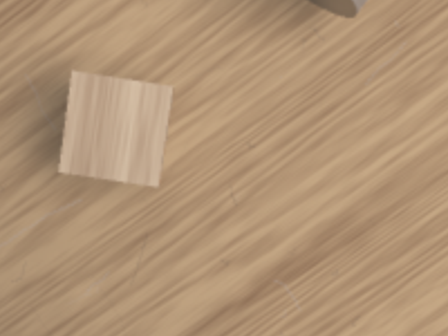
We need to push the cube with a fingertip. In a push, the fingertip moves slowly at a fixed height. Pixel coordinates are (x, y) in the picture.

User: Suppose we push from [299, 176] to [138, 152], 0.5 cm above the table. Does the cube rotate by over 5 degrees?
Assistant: Yes
